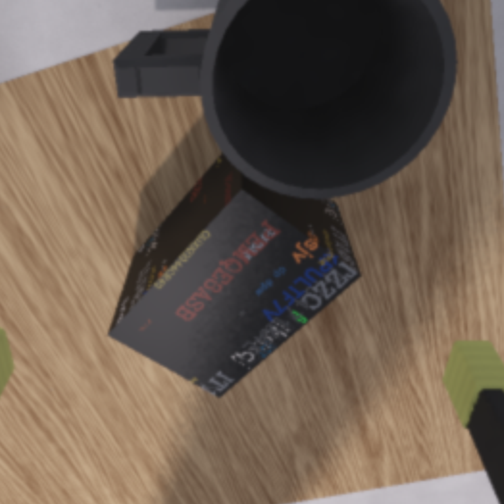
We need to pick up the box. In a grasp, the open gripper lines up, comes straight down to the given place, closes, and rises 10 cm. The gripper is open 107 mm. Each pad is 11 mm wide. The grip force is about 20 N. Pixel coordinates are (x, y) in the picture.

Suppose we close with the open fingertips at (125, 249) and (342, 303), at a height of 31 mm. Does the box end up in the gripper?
Yes
